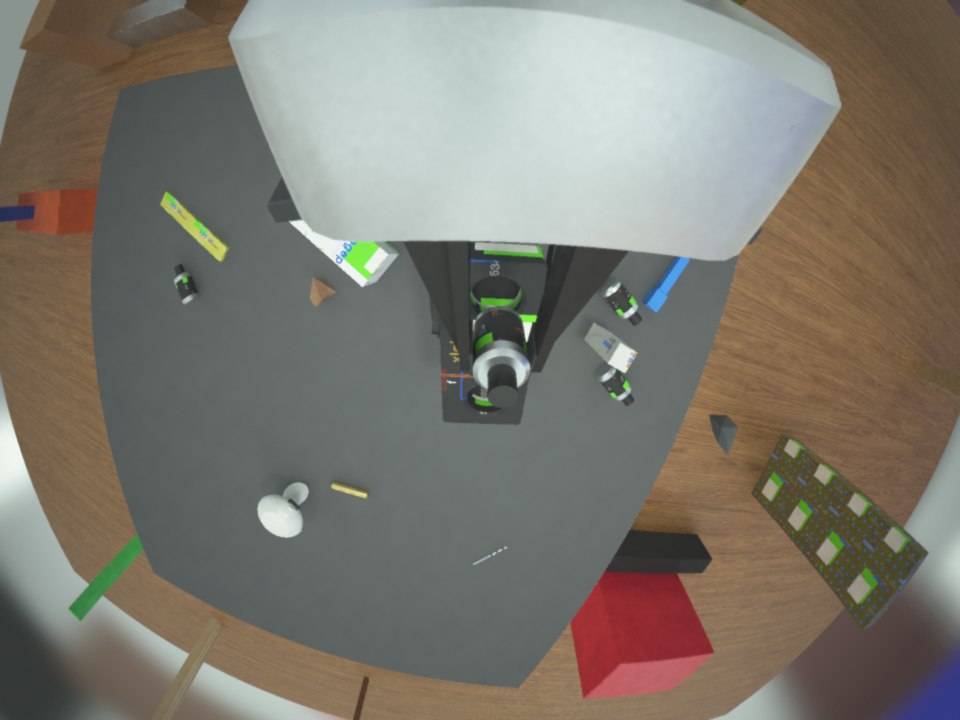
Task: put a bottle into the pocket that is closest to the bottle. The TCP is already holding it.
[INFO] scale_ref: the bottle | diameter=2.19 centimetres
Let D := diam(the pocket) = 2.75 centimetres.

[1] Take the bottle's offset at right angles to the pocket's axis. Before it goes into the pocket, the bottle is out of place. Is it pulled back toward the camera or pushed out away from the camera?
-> Pulled back
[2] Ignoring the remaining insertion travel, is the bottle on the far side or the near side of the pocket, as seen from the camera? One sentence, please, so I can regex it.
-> It is on the near side.
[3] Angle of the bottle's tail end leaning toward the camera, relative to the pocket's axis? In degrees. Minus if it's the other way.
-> +1.8
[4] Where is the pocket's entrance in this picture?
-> (496, 300)
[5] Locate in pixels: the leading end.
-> (498, 324)
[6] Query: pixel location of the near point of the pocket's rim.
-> (494, 277)
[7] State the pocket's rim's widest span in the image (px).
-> 53 px
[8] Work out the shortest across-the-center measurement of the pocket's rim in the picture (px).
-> 45 px
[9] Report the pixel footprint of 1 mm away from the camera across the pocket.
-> 1.6
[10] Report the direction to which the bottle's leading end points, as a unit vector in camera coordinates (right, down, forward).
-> [0.00, -0.63, 0.78]
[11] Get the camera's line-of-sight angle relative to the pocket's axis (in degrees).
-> 31.7°
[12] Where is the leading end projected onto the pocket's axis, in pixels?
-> (498, 334)
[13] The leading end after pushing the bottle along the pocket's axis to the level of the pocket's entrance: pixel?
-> (496, 291)
